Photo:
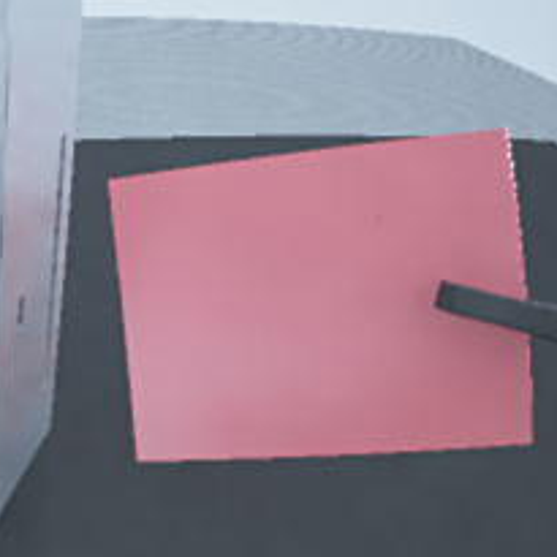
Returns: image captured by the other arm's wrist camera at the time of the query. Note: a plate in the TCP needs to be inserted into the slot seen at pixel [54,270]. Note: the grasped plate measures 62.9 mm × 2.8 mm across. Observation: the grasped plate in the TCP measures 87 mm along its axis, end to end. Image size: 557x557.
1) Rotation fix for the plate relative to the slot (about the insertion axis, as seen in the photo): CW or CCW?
CCW
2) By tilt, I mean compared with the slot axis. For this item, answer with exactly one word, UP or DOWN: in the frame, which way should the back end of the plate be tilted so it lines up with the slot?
DOWN
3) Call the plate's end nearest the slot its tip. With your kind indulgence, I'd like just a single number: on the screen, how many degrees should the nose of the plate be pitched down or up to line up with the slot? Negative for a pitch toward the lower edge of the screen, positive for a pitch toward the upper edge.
+17°
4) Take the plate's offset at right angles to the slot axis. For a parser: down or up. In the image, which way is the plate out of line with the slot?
down
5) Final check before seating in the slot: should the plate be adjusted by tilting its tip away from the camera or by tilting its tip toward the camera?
It should be adjusted by tilting its tip 11° toward the camera.
